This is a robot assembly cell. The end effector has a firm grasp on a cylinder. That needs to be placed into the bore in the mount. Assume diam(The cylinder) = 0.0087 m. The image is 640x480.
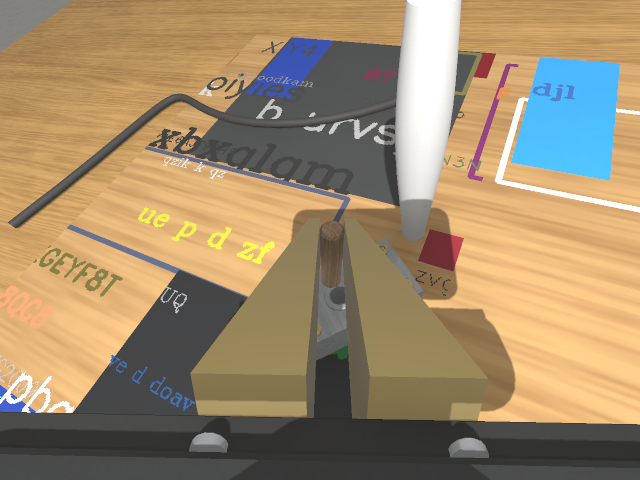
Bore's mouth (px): x=339, y=294
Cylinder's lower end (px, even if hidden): x=330, y=279
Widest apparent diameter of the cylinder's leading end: 17 px
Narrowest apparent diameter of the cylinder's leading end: 15 px
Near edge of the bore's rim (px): x=341, y=303
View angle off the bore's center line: 26.7°
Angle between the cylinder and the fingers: 59.0°
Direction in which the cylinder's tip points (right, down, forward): [0.01, 0.58, 0.82]
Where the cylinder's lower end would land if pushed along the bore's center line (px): x=334, y=291

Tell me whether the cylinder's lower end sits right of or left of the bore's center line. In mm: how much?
2 mm left

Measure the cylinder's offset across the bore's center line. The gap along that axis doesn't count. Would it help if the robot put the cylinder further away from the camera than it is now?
No

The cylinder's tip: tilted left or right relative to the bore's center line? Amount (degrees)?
8.4° left

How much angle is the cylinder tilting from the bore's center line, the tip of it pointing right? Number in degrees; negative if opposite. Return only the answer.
-8.4
